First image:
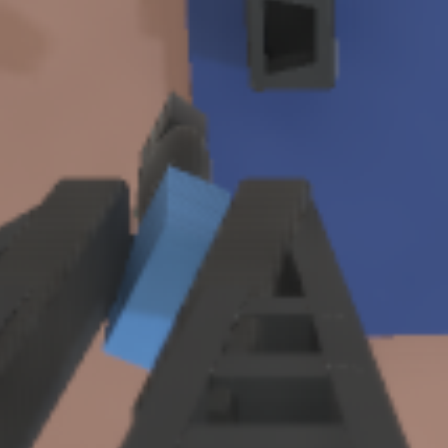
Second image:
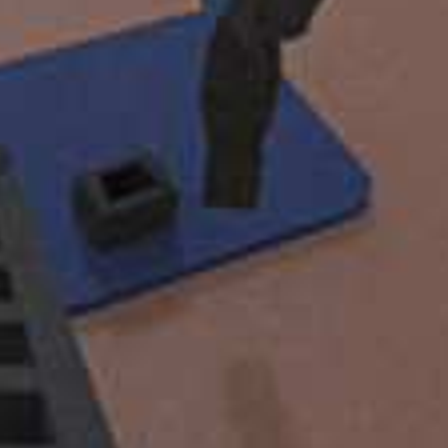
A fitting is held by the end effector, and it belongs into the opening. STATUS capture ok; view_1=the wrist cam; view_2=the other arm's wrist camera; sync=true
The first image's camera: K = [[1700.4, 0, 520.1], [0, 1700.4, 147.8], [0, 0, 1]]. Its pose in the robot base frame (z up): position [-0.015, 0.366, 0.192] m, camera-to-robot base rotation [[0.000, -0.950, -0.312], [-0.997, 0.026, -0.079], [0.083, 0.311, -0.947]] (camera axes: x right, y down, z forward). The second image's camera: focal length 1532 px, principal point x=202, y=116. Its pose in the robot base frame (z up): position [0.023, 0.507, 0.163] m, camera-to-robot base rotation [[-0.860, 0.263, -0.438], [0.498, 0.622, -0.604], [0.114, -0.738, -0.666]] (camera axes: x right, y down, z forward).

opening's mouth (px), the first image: x=290, y=35
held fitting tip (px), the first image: x=176, y=128
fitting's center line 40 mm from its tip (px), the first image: x=168, y=268
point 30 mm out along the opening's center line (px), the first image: x=275, y=116
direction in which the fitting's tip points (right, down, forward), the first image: [-0.17, -0.31, 0.94]
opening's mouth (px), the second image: x=127, y=181
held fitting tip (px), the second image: x=228, y=198
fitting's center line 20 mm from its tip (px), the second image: x=240, y=81
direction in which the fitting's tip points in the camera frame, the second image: [-0.07, 0.79, 0.61]
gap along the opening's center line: 4 mm
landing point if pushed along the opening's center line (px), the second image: x=224, y=220
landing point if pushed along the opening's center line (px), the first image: x=180, y=117

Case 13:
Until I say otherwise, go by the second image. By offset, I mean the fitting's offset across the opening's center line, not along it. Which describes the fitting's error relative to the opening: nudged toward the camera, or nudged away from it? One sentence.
It's nudged toward the camera.

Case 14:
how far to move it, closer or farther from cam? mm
farther, 5 mm

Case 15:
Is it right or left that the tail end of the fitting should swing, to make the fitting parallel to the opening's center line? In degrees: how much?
right, 3°

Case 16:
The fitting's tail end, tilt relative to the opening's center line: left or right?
left

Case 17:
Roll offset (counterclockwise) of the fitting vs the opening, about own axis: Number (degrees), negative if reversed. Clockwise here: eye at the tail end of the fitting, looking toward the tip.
-28

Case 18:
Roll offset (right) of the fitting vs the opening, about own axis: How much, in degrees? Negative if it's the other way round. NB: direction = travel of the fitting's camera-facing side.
-28

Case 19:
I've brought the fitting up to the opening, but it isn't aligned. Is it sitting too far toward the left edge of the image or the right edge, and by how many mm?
The right edge, 14 mm

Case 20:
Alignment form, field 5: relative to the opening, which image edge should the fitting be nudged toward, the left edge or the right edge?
Left edge

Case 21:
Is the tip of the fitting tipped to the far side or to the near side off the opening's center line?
near side

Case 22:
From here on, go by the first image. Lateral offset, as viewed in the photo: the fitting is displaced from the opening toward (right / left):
Left
